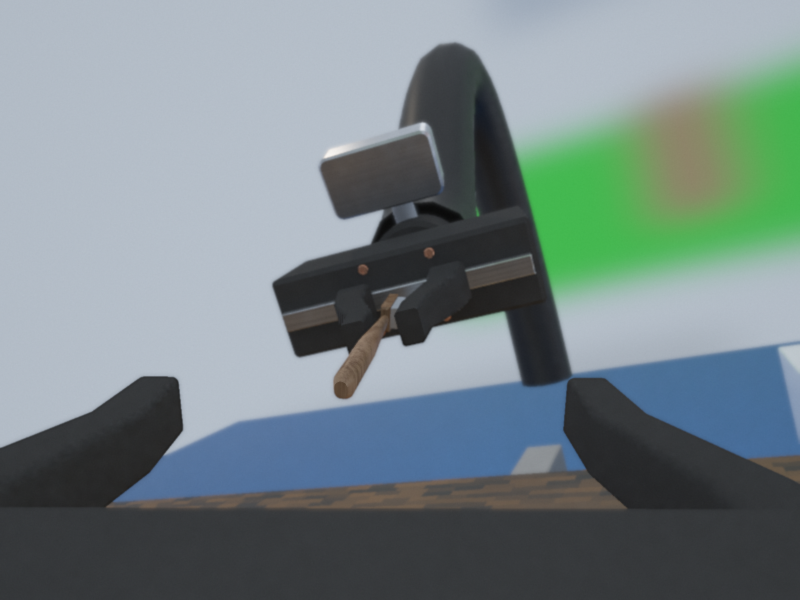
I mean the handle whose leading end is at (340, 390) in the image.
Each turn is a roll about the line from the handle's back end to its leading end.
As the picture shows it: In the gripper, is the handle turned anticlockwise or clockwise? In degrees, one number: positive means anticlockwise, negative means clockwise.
-18
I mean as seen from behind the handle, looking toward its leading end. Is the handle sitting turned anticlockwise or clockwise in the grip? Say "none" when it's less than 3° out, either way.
Anticlockwise
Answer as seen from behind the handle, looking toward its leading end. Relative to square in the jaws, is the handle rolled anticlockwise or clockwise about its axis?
Anticlockwise
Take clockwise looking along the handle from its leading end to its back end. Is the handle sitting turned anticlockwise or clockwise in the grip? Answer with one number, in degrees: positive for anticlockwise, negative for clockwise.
-18
